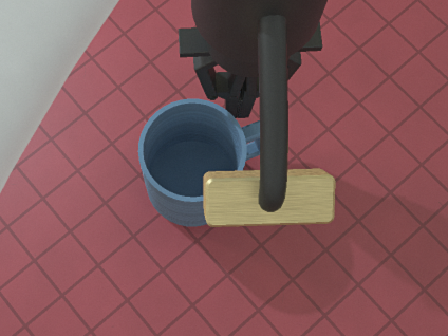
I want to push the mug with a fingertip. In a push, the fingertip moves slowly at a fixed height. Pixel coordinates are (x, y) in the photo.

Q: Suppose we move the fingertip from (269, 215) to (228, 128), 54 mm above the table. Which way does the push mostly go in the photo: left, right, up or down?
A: up

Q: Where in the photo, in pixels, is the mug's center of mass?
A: (199, 166)

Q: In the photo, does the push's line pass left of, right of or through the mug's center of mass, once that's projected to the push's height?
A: Right of it

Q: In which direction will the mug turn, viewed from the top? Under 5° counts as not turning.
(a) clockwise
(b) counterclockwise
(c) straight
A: b
